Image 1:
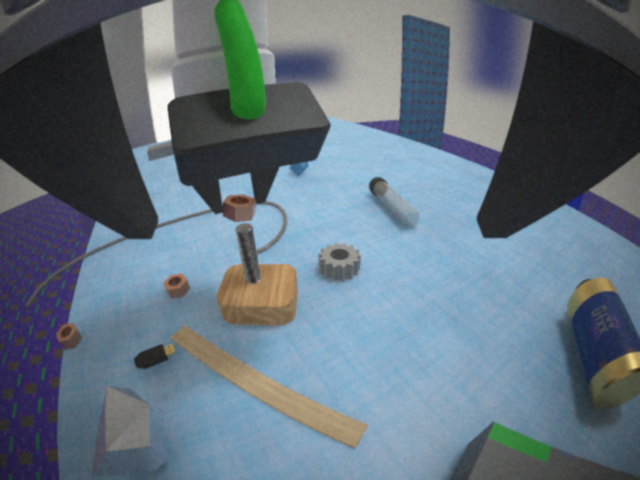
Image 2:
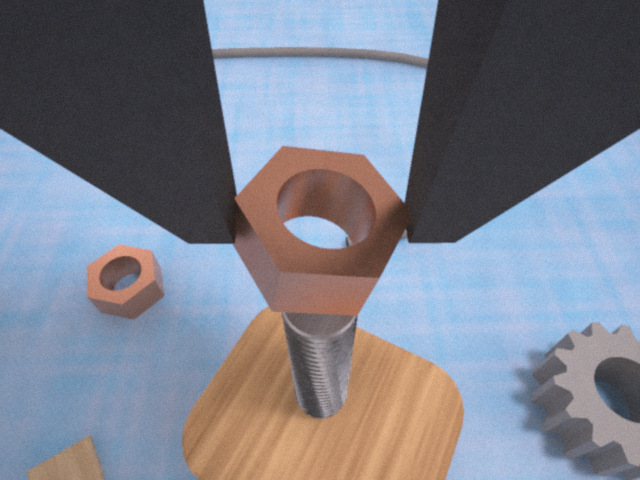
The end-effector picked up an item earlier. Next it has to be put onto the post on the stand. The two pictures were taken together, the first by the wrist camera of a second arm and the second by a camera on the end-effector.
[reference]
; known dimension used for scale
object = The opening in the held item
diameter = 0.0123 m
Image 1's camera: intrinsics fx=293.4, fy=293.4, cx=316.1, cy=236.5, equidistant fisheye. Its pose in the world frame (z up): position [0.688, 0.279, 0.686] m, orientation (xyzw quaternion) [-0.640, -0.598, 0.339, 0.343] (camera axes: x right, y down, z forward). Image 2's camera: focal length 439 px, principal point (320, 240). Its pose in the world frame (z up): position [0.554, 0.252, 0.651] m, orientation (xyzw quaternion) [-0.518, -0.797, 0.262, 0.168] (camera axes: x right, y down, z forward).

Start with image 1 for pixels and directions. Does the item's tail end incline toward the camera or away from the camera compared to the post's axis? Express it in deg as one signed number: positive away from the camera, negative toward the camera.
0
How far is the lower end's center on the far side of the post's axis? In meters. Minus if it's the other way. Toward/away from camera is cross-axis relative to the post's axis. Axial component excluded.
0.0037
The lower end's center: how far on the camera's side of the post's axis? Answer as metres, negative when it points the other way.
-0.0037
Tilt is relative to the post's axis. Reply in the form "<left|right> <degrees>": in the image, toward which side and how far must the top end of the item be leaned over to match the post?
left 11
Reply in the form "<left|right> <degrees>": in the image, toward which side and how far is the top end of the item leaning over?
right 11
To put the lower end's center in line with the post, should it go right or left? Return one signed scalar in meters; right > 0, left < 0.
0.0016
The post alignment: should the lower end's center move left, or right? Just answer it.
Right
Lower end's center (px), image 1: (239, 214)
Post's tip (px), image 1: (243, 227)
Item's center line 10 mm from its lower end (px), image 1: (239, 200)
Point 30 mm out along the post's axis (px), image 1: (236, 184)
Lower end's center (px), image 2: (313, 251)
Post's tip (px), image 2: (320, 301)
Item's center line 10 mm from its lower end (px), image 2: (326, 207)
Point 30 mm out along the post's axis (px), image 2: (318, 148)
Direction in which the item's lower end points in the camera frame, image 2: [-0.18, 0.56, 0.81]
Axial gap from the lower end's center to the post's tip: 0.0074 m
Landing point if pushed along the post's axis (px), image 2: (313, 278)
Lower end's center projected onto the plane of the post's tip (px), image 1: (240, 224)
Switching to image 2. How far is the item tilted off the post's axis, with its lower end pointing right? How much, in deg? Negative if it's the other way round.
-11
